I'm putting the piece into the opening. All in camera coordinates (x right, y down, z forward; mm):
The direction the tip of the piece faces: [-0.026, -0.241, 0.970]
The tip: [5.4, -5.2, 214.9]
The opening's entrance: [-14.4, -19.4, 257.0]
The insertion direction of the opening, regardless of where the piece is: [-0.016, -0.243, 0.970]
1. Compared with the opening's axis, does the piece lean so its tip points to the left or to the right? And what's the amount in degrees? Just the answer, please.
left, 1°
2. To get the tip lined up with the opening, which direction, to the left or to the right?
left
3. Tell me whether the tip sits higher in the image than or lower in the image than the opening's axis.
lower
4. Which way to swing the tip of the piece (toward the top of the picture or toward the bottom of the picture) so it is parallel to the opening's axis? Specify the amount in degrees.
0°
